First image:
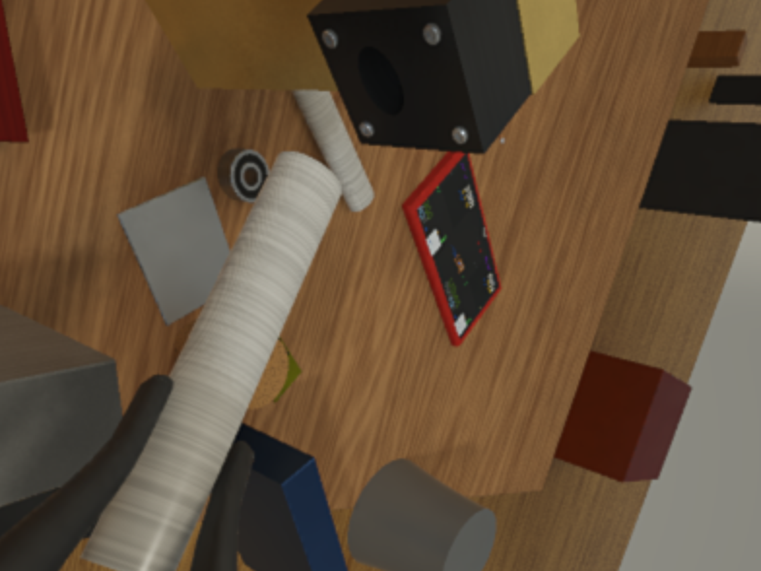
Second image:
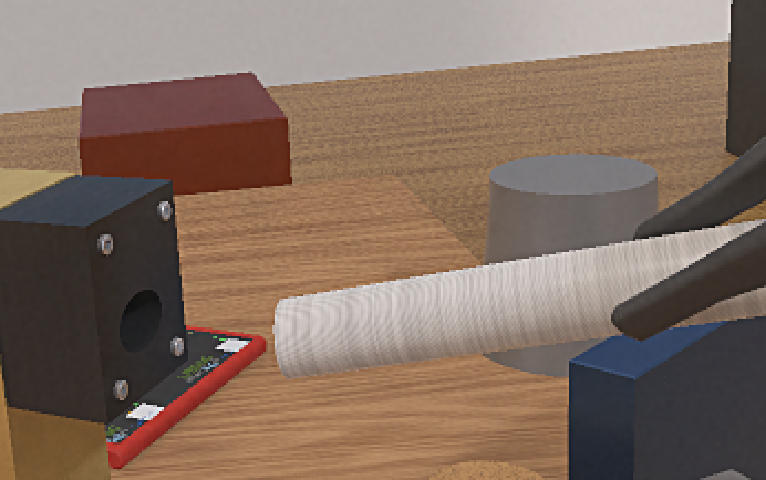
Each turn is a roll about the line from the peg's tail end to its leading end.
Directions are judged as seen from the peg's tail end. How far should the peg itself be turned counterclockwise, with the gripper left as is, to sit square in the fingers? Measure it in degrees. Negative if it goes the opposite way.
-21.8

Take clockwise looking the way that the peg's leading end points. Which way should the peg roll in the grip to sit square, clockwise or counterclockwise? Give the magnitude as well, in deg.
Clockwise, 21.8°

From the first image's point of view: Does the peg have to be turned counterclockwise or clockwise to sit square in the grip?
Clockwise
